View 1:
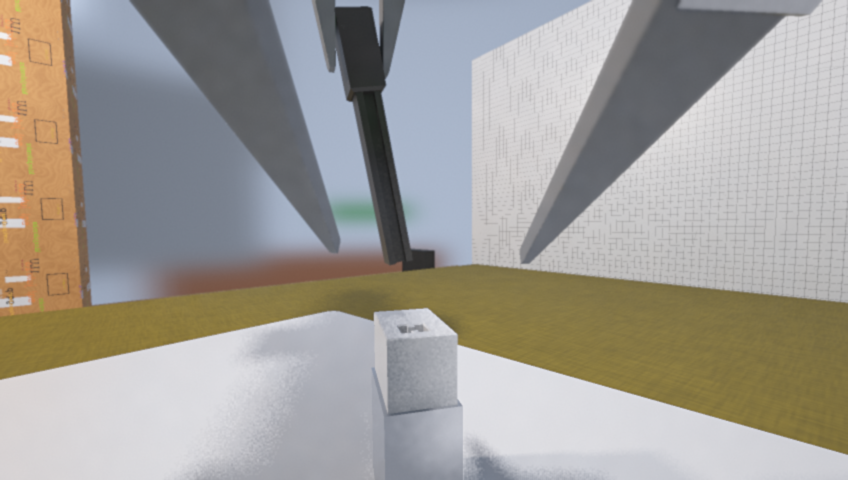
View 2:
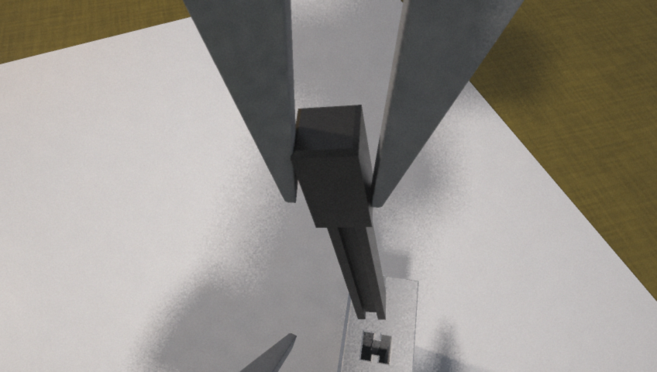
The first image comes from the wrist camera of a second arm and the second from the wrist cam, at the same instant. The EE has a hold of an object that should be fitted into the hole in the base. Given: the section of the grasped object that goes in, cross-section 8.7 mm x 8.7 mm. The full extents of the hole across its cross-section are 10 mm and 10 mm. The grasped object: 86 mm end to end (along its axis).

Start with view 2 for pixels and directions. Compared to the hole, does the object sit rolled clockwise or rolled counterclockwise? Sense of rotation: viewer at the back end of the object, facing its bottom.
counterclockwise
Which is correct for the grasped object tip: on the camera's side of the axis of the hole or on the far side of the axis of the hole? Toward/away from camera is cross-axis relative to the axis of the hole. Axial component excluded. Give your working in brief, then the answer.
View 2: bottom at (372, 306), hole at (376, 347)
View 1: bottom at (398, 261), hole at (413, 327)
Let g be the gap along the axis, d the offset away from view 2's camera, and s the offset to the right in view 2
s ≈ -4.8 mm
In view 2 it looks 11.4 mm out along the axis: 0.32 g + 0.95 d + 0.04 s = 11.4
In view 1 it looks 24.0 mm out along the axis: 0.96 g + 0.28 d + 0.02 s = 24.0
Solving: g = 23.9 mm, d = 4.2 mm
Answer: far side
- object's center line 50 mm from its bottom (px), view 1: (371, 123)
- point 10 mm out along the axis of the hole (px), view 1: (412, 300)
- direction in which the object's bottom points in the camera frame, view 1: [0.18, 0.97, 0.13]
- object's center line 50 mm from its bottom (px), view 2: (351, 226)
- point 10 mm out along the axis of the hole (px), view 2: (379, 337)
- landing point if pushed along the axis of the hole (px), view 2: (366, 331)
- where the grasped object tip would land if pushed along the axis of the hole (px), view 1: (399, 325)
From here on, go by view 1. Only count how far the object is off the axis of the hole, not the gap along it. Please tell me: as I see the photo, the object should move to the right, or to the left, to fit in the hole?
To the right
